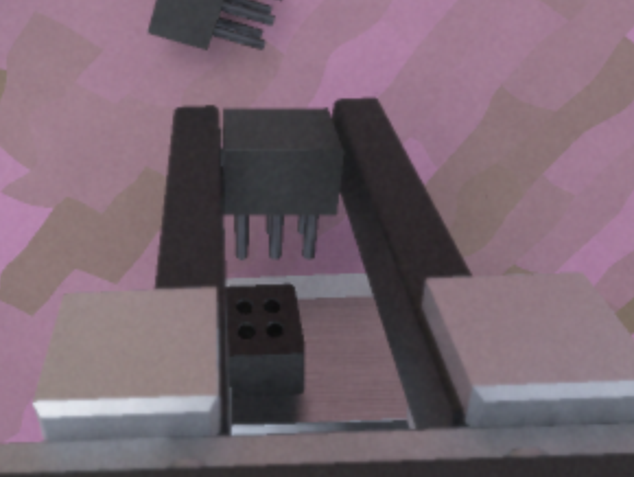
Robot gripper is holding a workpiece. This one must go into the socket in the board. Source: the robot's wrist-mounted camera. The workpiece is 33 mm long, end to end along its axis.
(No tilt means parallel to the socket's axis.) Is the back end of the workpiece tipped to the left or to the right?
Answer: right
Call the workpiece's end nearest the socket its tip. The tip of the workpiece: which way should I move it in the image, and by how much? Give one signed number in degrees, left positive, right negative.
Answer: -3°
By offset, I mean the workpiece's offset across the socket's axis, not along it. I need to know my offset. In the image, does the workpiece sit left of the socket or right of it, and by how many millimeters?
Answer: Right of it, 7.9 mm
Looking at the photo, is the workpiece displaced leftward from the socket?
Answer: No
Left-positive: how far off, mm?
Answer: -7.9 mm
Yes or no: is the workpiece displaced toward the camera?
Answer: Yes
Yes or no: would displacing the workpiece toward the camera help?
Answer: No
